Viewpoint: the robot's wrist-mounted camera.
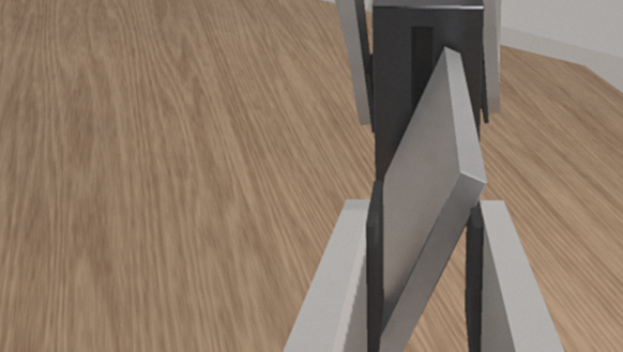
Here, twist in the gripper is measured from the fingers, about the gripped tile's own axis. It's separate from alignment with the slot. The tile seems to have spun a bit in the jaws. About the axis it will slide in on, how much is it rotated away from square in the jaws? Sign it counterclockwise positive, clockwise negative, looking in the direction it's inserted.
-23.9°
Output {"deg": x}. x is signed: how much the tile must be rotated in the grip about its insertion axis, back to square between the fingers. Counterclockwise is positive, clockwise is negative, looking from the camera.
{"deg": 23.9}
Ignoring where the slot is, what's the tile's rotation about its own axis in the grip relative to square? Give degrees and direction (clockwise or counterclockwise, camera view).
23.9° clockwise
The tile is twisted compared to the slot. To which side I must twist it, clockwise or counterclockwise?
Counterclockwise
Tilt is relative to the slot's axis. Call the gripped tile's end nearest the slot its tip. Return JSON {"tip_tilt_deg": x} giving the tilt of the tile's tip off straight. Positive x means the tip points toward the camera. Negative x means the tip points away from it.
{"tip_tilt_deg": -8.3}
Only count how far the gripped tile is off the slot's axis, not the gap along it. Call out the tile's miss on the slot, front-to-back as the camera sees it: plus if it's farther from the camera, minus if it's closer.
+2.6 mm
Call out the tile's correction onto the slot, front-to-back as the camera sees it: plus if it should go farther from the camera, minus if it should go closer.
-2.6 mm
